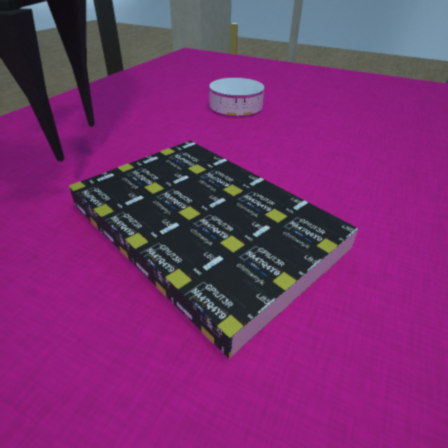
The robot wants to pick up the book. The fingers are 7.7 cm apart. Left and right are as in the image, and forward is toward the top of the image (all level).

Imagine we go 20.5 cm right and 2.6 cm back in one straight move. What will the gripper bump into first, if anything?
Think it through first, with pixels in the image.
Path of the gripper's tip: (78, 141) to (272, 156)
Height above the table: 3.8 cm to 3.8 cm
Nothing is in the way.
Answer: Nothing
